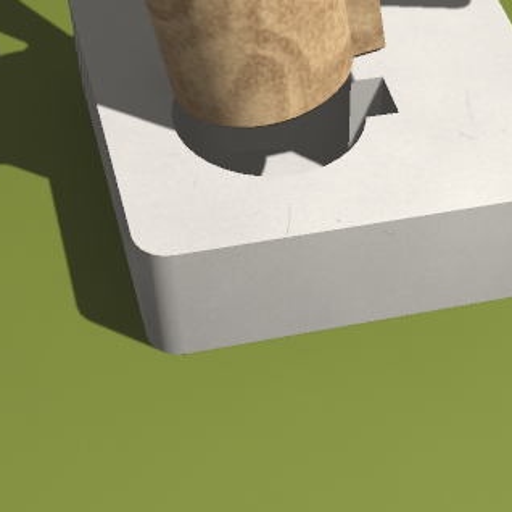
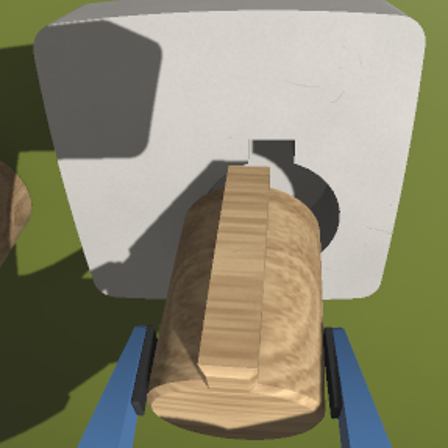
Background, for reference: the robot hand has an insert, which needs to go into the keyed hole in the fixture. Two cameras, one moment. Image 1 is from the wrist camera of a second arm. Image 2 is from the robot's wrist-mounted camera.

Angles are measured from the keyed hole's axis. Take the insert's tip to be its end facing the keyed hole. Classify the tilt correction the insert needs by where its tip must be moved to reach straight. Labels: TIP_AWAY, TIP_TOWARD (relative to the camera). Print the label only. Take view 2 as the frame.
TIP_AWAY
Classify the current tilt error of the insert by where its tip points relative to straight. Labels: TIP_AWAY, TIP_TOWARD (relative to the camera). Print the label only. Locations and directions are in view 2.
TIP_TOWARD
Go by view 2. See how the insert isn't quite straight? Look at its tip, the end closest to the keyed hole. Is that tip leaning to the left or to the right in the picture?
Right
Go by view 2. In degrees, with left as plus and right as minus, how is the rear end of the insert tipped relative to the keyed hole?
+3°
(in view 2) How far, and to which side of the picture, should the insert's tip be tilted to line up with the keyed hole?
3° to the left
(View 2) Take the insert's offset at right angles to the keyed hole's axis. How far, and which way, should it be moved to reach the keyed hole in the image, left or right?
5 mm right
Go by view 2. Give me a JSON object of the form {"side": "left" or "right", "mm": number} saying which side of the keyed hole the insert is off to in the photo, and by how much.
{"side": "left", "mm": 5}
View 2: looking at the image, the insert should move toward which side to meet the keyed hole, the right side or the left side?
the right side
